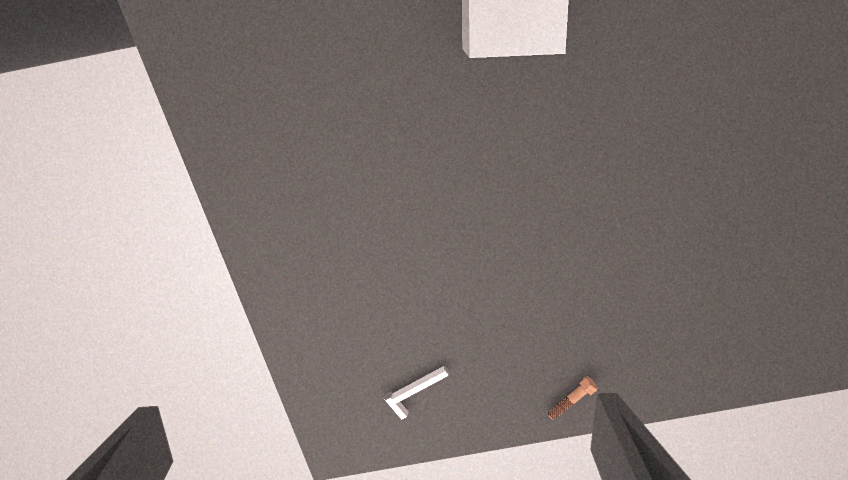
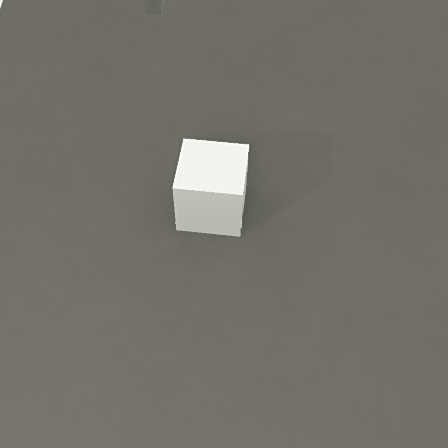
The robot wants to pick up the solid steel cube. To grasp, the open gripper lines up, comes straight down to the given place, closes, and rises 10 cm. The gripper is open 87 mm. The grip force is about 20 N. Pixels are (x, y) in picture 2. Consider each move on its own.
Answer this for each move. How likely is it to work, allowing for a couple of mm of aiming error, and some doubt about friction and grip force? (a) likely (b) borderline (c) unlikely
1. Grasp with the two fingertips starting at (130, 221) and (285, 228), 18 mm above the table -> c
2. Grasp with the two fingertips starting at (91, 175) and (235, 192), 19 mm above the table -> c
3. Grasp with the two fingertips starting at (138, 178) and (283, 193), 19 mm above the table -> a
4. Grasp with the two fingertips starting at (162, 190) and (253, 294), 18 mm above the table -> c
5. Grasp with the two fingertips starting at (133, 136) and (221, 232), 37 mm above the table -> c
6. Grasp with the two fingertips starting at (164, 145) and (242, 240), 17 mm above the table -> a
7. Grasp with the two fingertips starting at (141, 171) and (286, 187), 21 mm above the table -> a
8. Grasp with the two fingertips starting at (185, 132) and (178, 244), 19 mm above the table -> a
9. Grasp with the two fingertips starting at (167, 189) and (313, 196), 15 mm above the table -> a
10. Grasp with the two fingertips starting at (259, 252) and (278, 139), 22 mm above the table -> c
